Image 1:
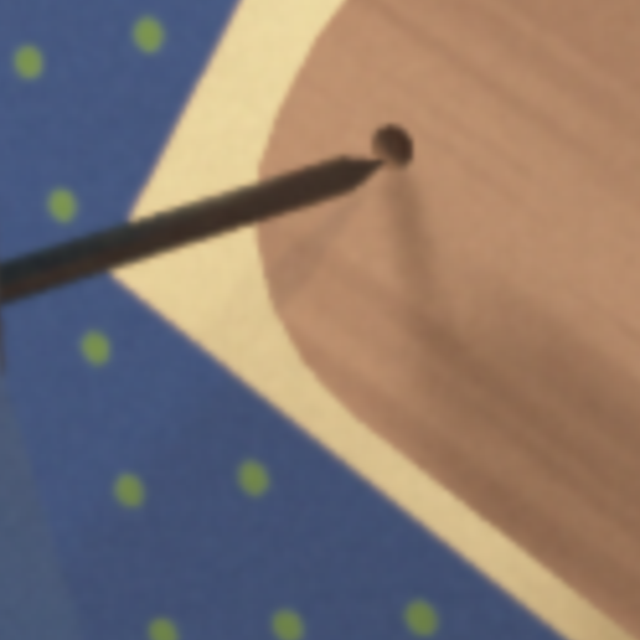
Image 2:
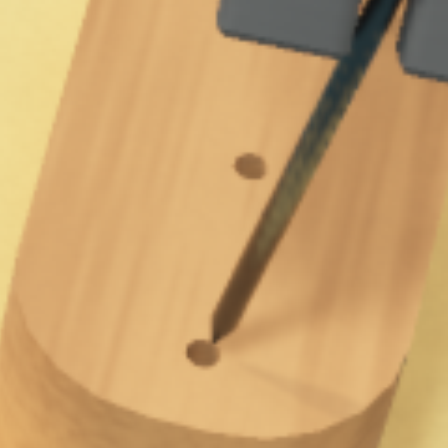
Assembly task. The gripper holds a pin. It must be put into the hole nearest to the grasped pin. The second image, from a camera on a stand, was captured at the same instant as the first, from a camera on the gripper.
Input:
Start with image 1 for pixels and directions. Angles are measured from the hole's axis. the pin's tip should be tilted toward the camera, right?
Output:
no
